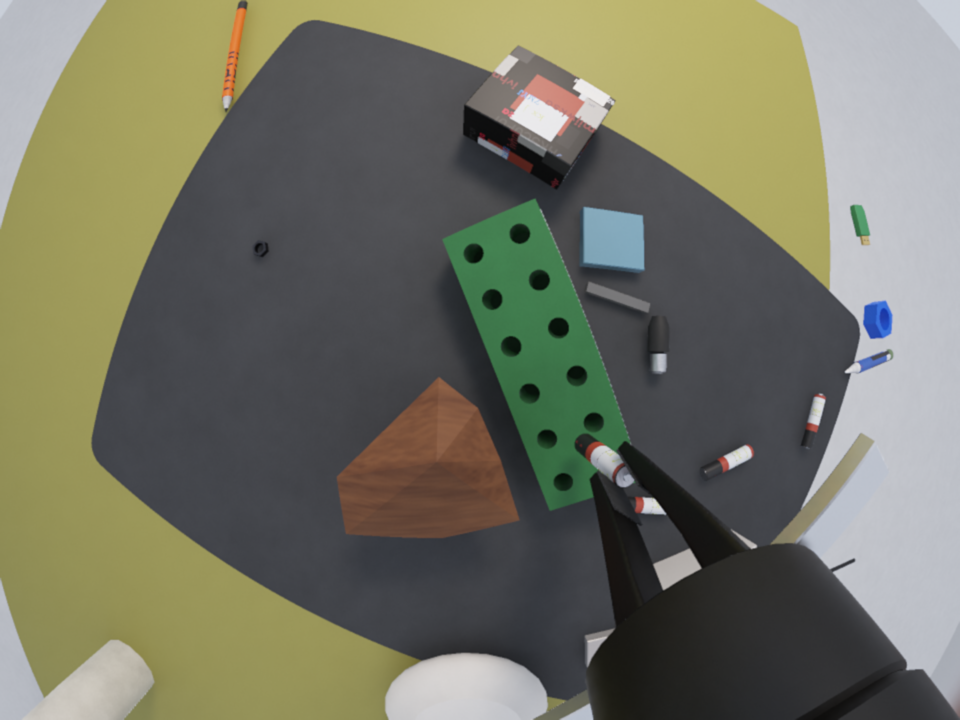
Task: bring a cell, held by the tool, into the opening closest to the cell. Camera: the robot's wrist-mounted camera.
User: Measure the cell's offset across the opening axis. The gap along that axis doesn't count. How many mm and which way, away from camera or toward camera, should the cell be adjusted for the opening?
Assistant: 5.5 mm toward the camera.

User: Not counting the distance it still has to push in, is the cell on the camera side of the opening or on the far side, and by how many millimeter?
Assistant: On the far side, 5.5 mm.

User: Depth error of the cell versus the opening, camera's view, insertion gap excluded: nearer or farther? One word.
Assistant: farther

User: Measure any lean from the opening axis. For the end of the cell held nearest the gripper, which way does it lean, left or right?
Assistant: right

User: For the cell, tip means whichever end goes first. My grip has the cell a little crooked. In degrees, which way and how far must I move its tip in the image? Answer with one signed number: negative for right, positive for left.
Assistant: -21°

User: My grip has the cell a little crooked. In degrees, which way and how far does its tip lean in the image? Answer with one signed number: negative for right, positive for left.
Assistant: 21°

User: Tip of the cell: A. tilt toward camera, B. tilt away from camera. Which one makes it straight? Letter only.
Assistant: B

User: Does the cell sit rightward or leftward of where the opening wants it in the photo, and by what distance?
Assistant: Leftward, 7.1 mm
